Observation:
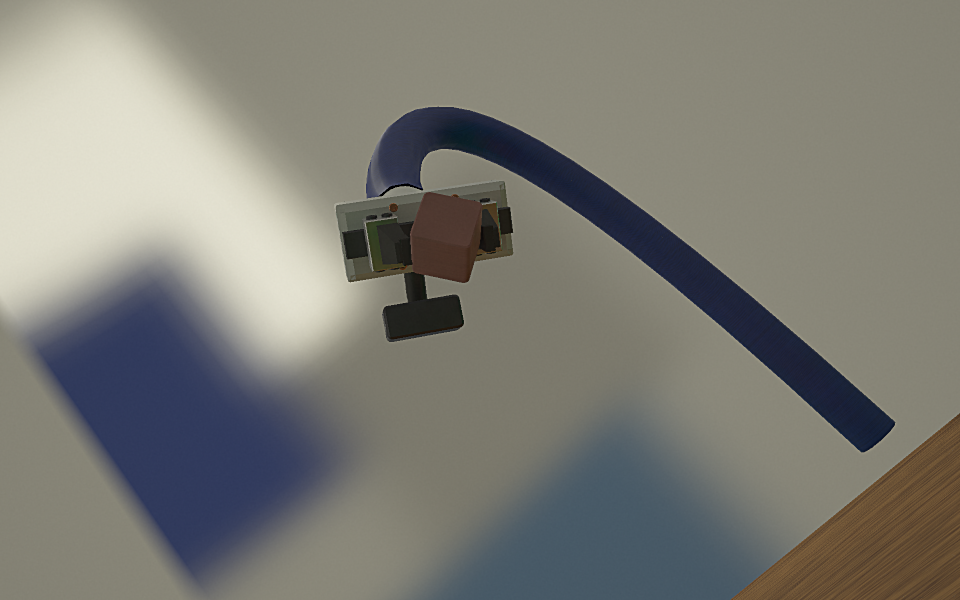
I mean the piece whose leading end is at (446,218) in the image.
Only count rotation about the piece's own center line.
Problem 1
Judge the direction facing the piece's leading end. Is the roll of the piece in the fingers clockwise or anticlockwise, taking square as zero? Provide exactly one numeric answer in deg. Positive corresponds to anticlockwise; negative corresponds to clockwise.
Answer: -27.1
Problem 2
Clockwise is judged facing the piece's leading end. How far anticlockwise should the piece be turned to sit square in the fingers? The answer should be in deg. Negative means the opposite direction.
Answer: 27.1
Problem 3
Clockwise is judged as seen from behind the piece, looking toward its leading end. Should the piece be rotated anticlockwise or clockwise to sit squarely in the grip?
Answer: clockwise
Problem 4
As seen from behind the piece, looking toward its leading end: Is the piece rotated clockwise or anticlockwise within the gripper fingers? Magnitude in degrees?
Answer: 27.1 degrees anticlockwise
